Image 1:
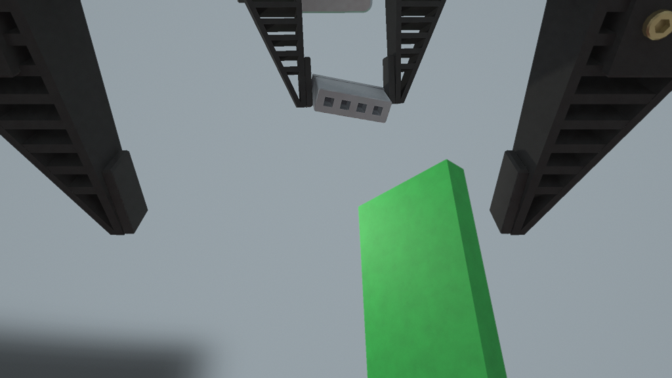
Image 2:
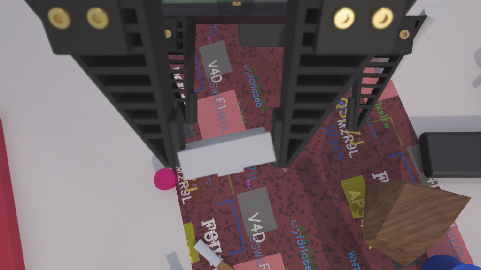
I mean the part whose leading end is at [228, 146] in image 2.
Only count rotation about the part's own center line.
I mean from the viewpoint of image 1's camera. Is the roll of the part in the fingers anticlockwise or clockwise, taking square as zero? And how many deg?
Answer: 13° clockwise
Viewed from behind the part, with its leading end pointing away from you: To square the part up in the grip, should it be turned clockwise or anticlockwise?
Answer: Clockwise
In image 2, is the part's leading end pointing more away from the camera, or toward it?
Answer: Away
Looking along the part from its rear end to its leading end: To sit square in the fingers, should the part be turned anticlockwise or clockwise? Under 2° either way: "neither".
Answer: Clockwise
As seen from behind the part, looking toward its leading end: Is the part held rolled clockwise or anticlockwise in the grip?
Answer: Anticlockwise
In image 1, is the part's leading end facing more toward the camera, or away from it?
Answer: Toward
